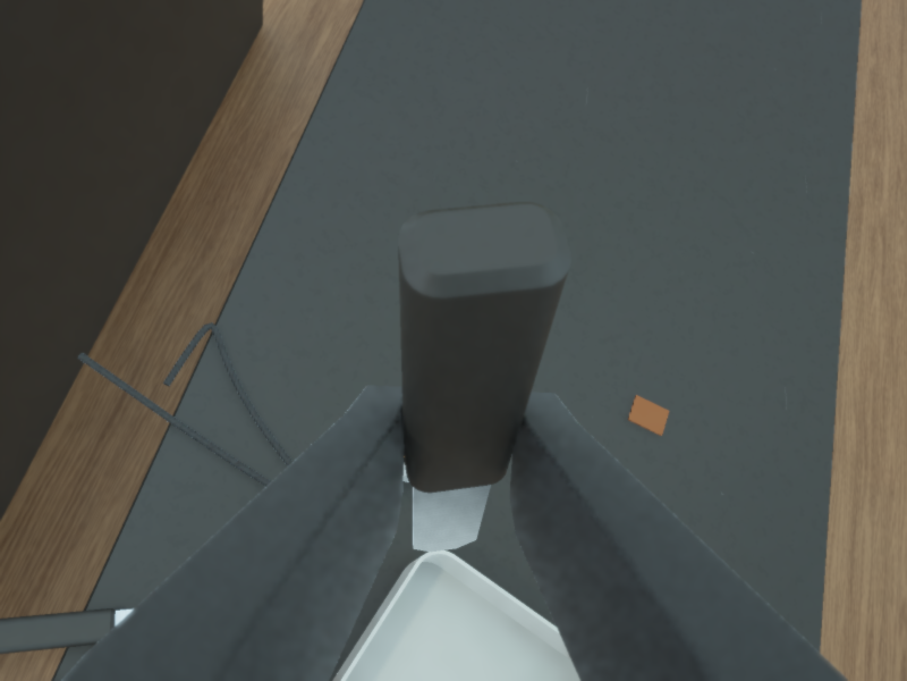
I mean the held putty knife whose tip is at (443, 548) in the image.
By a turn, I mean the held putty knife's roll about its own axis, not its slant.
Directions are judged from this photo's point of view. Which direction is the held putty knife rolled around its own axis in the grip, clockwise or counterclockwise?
Counterclockwise
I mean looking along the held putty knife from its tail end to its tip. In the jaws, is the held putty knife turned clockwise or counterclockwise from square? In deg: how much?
11° counterclockwise
